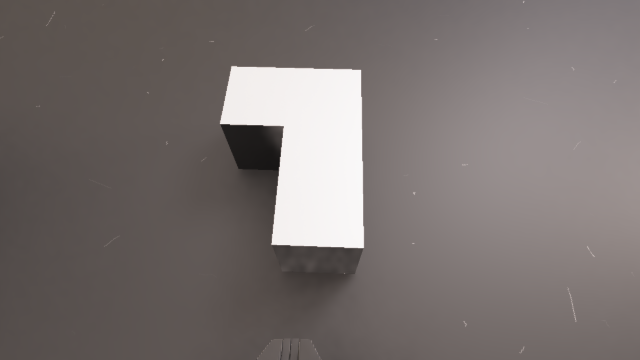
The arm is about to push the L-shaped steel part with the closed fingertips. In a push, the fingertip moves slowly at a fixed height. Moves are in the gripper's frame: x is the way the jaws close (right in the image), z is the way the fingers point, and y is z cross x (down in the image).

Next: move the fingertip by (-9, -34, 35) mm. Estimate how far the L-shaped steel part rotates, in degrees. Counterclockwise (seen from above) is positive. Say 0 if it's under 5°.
-8
